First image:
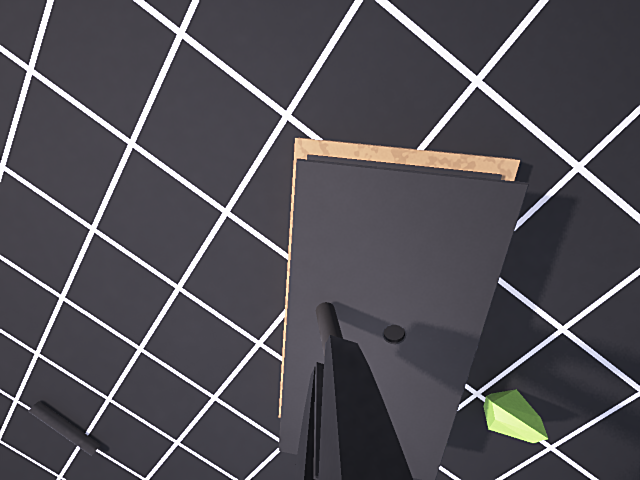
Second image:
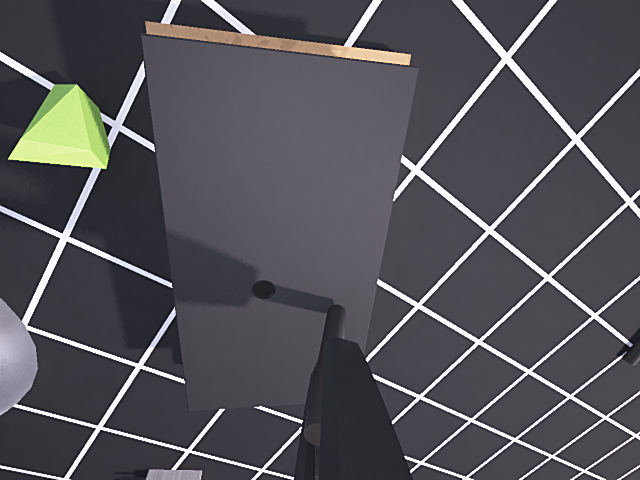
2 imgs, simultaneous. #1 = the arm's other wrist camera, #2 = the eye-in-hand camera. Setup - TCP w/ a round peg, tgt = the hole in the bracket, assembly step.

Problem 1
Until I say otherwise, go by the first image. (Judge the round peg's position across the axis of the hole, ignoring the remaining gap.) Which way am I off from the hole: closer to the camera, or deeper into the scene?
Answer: Closer to the camera.

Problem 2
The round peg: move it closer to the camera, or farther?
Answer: Farther

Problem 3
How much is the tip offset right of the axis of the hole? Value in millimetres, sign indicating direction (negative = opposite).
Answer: -21.1

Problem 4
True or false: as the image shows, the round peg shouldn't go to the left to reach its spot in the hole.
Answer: True

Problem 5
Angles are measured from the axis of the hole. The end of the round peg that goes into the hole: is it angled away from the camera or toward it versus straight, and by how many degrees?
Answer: Toward the camera, 6°

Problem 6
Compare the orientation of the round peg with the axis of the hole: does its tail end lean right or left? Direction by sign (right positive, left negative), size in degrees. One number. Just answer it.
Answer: +15

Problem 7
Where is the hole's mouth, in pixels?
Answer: (394, 334)

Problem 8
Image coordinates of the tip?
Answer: (325, 310)

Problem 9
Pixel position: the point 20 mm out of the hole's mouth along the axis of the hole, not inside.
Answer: (401, 383)

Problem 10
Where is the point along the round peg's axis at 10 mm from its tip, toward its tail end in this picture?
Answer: (330, 332)

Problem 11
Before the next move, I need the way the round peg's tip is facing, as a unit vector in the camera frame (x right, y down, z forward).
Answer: [-0.13, -0.41, 0.90]

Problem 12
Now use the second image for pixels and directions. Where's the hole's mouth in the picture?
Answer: (263, 290)

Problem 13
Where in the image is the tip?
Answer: (336, 312)

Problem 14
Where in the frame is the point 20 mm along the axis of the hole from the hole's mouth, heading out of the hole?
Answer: (261, 339)

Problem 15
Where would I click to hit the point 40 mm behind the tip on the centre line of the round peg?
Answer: (319, 434)

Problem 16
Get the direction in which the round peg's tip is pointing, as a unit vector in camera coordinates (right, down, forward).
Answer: [0.13, -0.34, 0.93]

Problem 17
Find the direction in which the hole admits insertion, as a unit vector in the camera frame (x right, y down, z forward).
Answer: [-0.13, -0.42, 0.90]

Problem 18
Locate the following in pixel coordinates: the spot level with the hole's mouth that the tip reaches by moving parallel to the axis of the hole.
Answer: (335, 307)

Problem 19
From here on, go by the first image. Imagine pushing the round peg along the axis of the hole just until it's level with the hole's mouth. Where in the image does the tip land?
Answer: (326, 305)

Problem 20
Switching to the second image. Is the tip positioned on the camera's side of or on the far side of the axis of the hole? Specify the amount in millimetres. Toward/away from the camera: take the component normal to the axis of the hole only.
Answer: Far side, 10.1 mm

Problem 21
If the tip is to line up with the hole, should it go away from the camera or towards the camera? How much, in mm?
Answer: Towards, 10.1 mm
